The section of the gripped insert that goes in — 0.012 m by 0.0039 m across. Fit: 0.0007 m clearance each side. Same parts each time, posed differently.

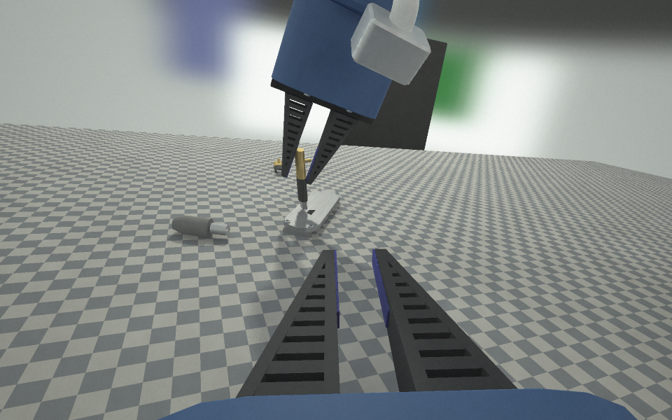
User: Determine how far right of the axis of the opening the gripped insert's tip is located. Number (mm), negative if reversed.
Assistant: -7
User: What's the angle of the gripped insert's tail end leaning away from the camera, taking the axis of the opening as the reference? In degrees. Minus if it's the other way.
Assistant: -5
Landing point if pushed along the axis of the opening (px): [303, 210]
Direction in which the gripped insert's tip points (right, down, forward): [0.03, 0.91, 0.42]
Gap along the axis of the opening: 3 mm

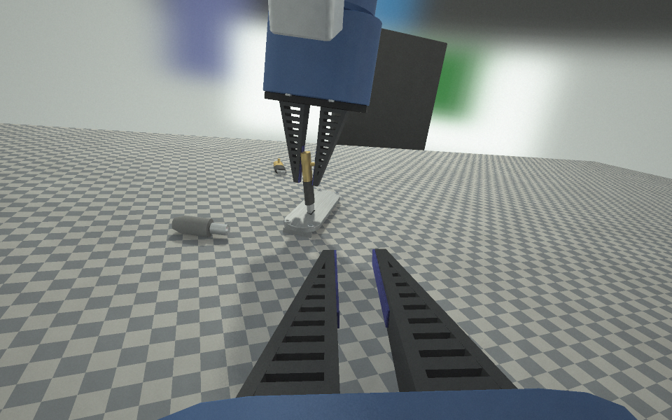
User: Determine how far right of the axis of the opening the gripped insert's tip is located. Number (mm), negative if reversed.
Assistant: 0
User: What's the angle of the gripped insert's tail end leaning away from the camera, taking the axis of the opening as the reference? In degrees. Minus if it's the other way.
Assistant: 1
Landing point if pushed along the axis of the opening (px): [310, 212]
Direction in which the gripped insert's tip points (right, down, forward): [0.06, 0.94, 0.33]
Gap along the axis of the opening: 1 mm

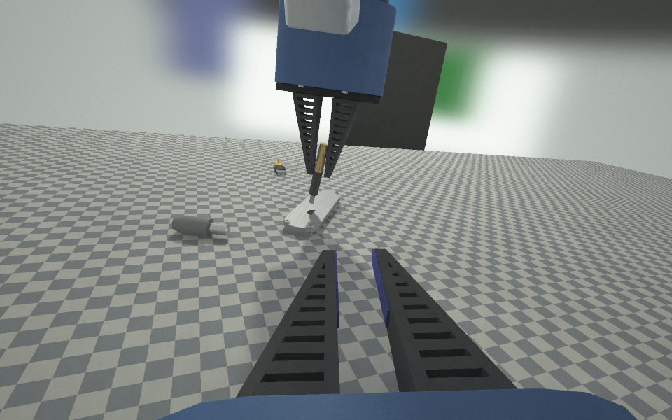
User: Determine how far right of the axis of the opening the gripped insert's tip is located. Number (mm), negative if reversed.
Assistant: 0
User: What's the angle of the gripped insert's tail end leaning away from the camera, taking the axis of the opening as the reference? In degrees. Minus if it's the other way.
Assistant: 2
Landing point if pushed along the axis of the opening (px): [310, 210]
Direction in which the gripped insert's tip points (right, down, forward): [-0.24, 0.93, 0.29]
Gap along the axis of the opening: 9 mm

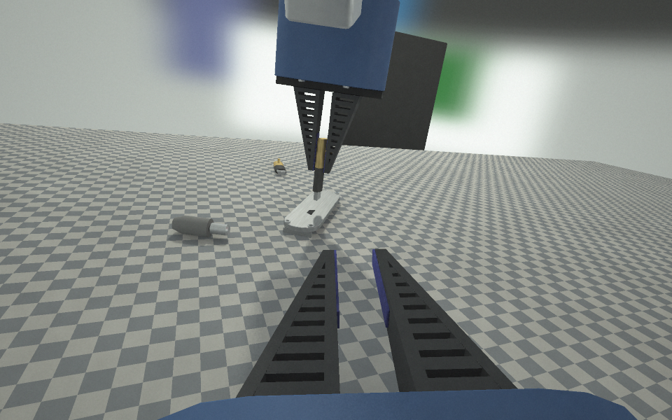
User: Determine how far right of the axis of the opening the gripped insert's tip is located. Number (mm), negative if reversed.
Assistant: 4
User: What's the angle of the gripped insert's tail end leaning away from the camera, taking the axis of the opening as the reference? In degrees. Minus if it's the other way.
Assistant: 2
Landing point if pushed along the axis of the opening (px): [315, 212]
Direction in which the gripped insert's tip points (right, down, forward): [-0.12, 0.95, 0.30]
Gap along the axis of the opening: 13 mm

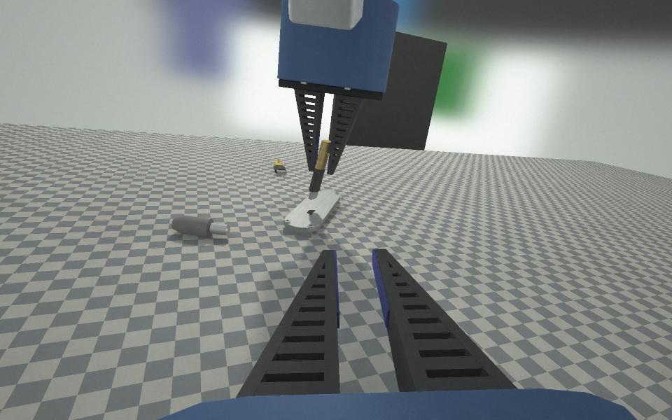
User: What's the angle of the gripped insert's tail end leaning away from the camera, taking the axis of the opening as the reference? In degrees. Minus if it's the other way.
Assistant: -1
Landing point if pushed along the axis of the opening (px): [310, 210]
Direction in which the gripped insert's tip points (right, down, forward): [-0.27, 0.90, 0.34]
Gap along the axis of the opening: 11 mm

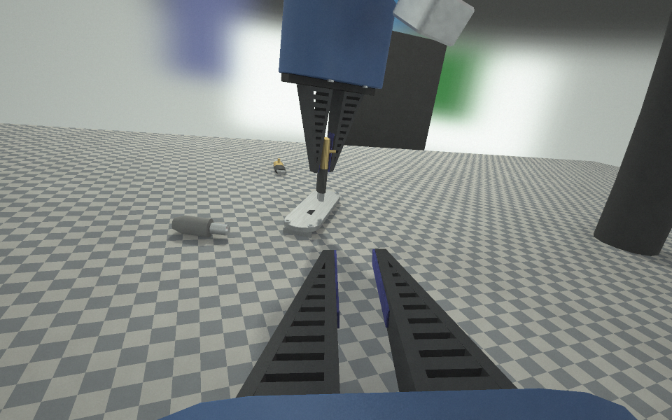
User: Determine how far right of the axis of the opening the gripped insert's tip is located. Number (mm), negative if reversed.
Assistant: 7
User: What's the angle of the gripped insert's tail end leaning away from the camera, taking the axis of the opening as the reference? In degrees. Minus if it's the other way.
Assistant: -1
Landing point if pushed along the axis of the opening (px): [318, 215]
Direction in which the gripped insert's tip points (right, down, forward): [-0.10, 0.93, 0.35]
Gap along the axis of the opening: 15 mm

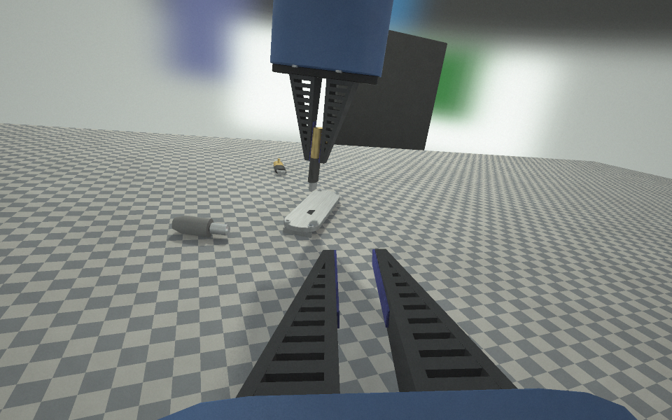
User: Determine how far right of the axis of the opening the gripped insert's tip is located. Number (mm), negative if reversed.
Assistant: -1
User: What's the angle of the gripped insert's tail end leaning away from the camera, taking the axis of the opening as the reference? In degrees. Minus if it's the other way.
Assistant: 0
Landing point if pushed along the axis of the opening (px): [309, 213]
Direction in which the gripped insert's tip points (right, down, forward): [-0.12, 0.93, 0.34]
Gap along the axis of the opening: 22 mm

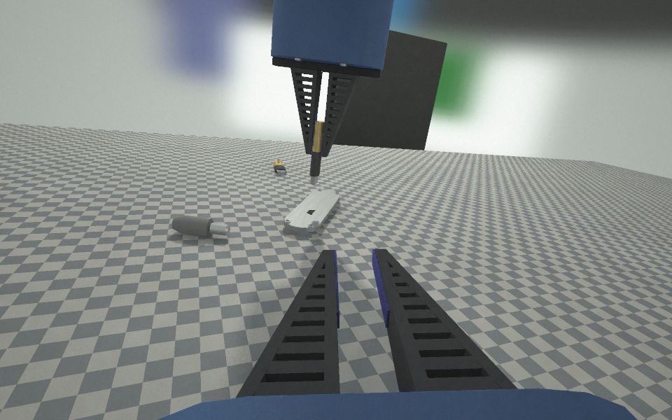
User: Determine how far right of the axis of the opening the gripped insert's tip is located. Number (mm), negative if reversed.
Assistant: 0
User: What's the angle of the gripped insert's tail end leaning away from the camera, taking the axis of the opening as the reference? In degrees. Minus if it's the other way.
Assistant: 0
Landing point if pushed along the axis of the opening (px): [310, 211]
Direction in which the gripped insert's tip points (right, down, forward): [-0.12, 0.93, 0.34]
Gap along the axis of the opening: 27 mm
